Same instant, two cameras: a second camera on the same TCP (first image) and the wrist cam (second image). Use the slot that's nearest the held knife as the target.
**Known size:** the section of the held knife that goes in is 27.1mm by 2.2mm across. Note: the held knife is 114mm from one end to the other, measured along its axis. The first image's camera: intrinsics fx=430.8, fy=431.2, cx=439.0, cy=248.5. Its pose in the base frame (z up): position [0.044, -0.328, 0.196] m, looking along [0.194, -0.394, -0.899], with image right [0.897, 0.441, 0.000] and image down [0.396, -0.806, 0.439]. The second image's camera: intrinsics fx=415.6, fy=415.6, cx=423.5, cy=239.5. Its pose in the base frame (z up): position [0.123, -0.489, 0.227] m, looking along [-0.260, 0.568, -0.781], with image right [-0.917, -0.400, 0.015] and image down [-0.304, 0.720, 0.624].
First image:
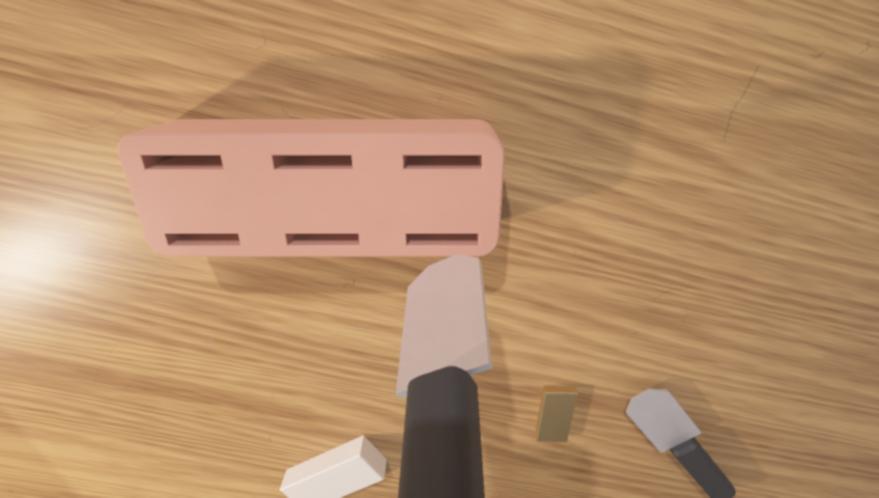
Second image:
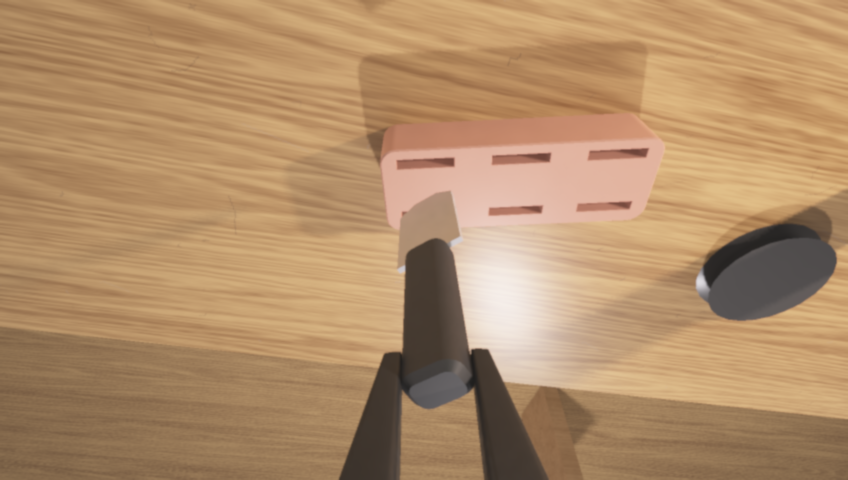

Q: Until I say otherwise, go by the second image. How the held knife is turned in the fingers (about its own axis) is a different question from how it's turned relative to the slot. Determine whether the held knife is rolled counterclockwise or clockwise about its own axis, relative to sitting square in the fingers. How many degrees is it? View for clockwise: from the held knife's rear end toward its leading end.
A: Counterclockwise, 28.0°

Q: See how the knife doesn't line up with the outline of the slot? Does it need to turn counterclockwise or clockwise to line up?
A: clockwise

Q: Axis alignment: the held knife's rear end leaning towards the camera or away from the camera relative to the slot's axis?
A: Towards

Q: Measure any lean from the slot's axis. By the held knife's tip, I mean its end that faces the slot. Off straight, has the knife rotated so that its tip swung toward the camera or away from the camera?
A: Away from the camera

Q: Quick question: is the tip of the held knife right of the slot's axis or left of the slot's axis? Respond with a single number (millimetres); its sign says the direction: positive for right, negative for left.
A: 0

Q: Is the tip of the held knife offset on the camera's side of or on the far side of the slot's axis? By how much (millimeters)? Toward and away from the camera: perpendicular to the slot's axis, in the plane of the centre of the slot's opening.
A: Far side, 4 mm

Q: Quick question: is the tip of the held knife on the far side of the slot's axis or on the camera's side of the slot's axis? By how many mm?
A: Far side, 4 mm
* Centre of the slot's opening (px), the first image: [442, 239]
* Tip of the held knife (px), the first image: [443, 260]
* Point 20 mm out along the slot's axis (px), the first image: [442, 262]
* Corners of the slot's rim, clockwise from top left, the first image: [405, 233], [479, 233], [478, 245], [406, 245]
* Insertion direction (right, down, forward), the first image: [0.00, -0.44, 0.90]
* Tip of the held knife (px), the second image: [426, 199]
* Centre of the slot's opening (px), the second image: [425, 163]
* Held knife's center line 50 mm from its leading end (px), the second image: [429, 253]
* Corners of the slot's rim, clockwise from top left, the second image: [395, 160], [454, 157], [454, 166], [396, 169]
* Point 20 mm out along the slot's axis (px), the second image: [425, 183]
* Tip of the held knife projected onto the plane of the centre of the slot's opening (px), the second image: [425, 171]
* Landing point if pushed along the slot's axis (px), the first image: [443, 230]

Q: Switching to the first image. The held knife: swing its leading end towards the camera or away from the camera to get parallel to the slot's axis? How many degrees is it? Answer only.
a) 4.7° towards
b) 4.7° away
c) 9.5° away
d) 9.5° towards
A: c

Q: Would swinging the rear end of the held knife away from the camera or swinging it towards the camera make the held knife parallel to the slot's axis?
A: Towards
